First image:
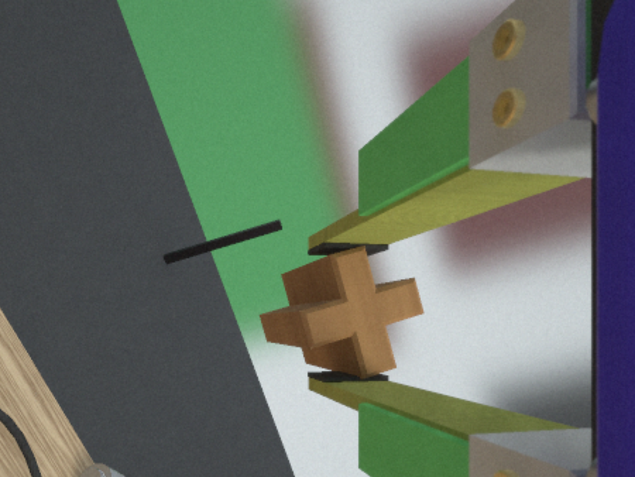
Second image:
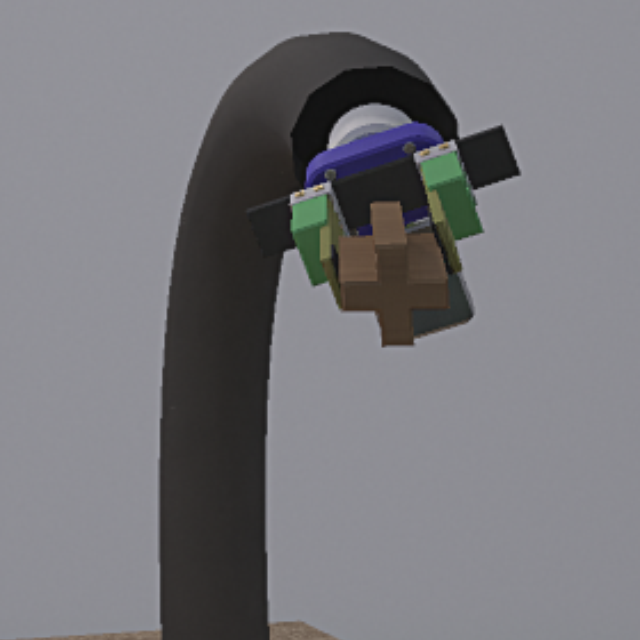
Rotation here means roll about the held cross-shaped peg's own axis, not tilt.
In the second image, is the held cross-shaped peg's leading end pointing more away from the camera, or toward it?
Toward

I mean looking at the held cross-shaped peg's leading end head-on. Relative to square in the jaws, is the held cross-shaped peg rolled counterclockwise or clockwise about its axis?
Clockwise
